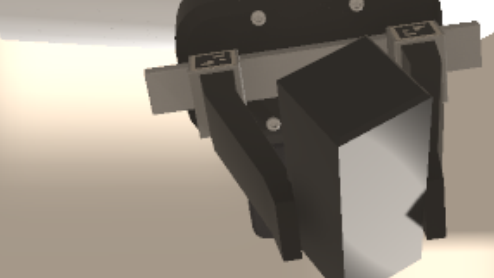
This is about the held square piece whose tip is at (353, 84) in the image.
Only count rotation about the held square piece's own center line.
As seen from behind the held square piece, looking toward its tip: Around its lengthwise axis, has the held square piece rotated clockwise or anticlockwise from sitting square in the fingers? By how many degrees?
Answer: 25 degrees clockwise
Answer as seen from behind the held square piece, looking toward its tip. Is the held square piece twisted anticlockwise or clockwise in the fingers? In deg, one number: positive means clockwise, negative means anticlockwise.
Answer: 25
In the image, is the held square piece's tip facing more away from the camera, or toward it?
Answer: Toward
